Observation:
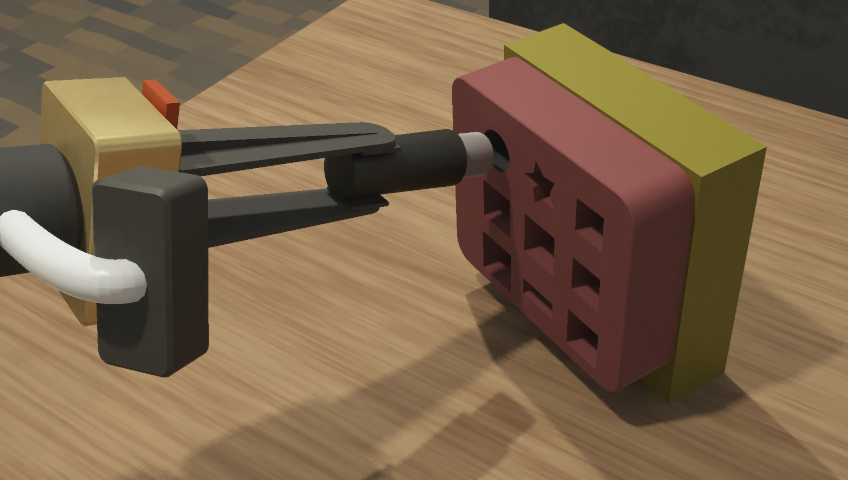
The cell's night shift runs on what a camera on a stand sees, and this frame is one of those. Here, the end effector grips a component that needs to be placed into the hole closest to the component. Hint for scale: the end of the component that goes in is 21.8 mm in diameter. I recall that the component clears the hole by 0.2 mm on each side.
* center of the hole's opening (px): (496, 151)
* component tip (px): (479, 153)
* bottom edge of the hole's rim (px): (504, 171)
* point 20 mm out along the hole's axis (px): (463, 164)
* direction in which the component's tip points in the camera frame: [0.79, -0.14, 0.60]
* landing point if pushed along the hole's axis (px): (496, 147)
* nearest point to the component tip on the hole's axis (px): (479, 157)
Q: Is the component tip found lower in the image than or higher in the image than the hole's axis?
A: higher
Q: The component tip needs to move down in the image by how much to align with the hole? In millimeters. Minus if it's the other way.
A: 1.8
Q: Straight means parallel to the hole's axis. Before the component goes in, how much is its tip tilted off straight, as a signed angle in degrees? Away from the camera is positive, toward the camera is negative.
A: +14.0°
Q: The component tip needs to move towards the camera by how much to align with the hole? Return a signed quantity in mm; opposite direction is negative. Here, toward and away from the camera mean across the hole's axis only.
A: -1.5
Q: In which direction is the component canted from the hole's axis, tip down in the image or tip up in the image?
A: down
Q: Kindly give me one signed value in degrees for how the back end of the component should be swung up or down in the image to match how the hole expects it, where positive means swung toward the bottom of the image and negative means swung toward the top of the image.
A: +11.6°
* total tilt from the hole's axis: 18.1°
